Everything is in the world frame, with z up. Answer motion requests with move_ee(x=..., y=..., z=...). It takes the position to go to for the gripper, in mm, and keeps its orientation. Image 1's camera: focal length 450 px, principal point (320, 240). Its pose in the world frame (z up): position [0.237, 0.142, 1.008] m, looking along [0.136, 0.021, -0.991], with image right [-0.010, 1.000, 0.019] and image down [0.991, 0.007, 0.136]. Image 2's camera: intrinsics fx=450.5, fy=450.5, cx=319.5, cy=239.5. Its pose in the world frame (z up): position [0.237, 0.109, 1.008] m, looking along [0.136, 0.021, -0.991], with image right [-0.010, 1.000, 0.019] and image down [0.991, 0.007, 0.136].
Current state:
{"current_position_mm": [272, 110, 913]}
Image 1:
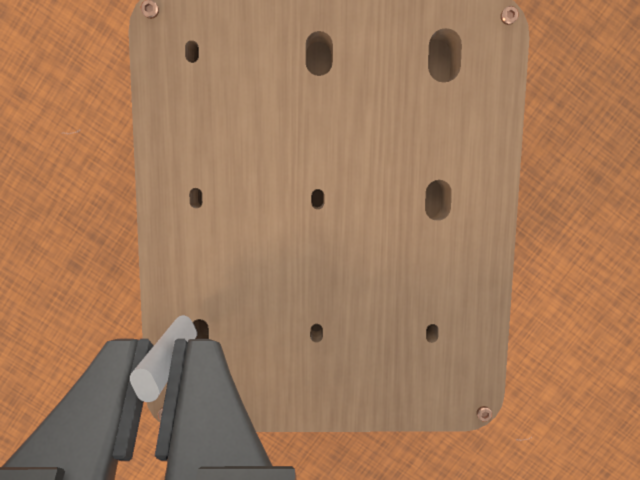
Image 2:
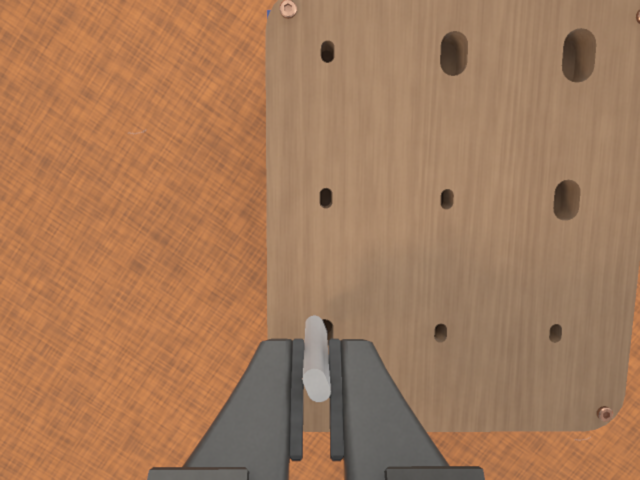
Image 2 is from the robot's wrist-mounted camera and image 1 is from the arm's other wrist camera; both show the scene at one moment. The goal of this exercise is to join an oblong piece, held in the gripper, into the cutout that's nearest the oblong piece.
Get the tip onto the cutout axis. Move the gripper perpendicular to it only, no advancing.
move_ee(x=275, y=112, z=913)
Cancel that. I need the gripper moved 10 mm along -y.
move_ee(x=272, y=100, z=913)
